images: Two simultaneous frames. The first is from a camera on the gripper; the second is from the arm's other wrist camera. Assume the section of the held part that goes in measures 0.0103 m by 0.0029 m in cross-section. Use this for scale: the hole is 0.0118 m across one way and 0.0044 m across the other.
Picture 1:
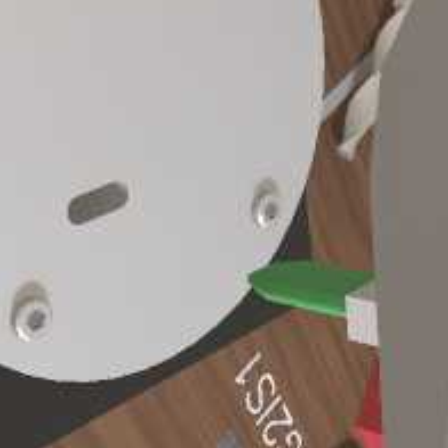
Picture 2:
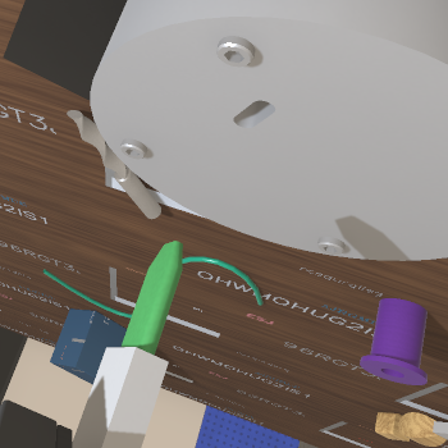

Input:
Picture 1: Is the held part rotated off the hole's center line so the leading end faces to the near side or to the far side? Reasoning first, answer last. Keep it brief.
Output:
If it were straight, the held part would be seen about 49° from end-on
It's seen about 51° from end-on
Its tail end leans 51 - 49 = 2° to the far side, so its leading end points to the near side
Final answer: near side
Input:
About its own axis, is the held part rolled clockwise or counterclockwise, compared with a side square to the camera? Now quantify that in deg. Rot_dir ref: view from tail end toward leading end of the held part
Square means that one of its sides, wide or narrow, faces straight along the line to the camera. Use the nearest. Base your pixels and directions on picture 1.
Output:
counterclockwise, 26°
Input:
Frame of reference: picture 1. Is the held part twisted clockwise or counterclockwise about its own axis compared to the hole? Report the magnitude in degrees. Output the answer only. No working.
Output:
clockwise, 3°
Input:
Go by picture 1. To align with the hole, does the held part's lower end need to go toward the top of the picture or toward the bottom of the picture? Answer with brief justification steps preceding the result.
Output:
Leading end at [260, 274], hole at [98, 202]
Gap along the axis ≈ 30.0 mm
Pushed straight in, it lands at [116, 237]
Its miss has a component of 29.5 px toward the bottom of the picture
Scale that way ≈ 6.62 px/mm
Offset = 29.5 / 6.62 = 4.5 mm
Final answer: up
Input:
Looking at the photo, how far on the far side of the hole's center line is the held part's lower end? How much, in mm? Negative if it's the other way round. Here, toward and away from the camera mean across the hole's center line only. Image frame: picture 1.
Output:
5.2
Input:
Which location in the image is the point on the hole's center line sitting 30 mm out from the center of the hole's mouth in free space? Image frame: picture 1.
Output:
[243, 235]
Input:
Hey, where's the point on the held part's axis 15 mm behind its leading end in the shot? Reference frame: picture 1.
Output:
[349, 292]
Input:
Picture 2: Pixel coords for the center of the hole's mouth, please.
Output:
[253, 114]
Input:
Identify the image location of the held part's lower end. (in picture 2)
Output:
[173, 244]
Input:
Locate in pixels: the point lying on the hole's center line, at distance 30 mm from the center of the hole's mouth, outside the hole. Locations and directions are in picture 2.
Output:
[211, 257]
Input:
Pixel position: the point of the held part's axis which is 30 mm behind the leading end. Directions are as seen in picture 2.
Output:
[114, 418]
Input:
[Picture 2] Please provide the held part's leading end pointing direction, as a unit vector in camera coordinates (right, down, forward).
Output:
[0.36, -0.85, 0.39]
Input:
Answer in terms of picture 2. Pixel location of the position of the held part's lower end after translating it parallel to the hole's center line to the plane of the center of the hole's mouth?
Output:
[219, 104]
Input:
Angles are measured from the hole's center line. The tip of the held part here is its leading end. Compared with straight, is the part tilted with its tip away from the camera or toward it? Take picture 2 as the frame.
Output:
It's tilted with its tip toward the camera.
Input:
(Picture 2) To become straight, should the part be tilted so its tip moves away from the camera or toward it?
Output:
It should be tilted so its tip moves away from the camera.
